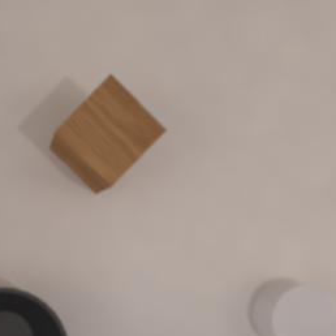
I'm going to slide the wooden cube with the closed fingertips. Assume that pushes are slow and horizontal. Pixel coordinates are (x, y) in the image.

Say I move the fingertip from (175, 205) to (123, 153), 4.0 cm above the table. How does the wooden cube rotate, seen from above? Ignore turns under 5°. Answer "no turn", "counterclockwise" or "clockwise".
no turn
